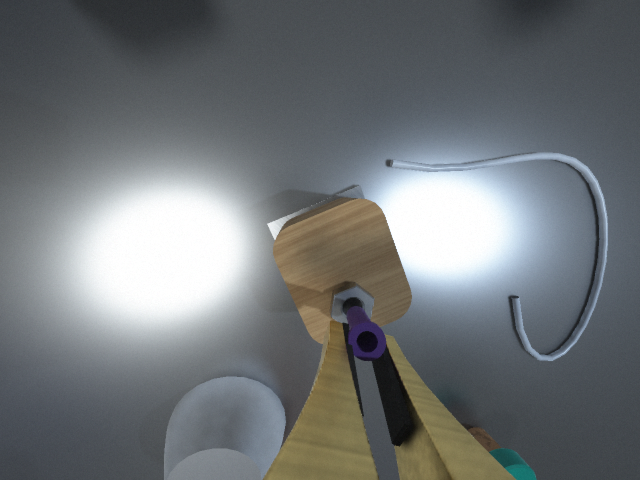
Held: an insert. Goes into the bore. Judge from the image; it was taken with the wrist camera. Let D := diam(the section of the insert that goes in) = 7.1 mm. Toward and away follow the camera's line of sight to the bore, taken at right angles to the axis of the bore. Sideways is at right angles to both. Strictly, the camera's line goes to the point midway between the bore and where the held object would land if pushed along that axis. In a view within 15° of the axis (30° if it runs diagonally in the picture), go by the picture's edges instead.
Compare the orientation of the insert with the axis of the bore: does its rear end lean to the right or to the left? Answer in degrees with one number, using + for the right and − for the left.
0
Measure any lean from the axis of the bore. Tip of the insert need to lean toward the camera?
Yes
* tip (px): x=356, y=316
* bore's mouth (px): x=352, y=308
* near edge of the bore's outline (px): x=348, y=299
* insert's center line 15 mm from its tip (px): x=361, y=328
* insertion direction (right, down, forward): [-0.08, -0.19, 0.98]
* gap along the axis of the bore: 5.7 mm
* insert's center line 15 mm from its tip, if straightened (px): x=367, y=341
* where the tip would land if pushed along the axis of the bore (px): x=352, y=308
